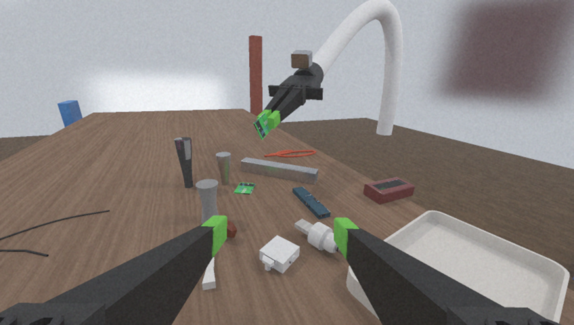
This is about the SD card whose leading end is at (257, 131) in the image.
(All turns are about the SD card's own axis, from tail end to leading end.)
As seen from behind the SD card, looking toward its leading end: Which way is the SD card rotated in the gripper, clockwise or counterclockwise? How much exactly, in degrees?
20° clockwise
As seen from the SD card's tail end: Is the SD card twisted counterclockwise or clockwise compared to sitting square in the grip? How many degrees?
20° clockwise
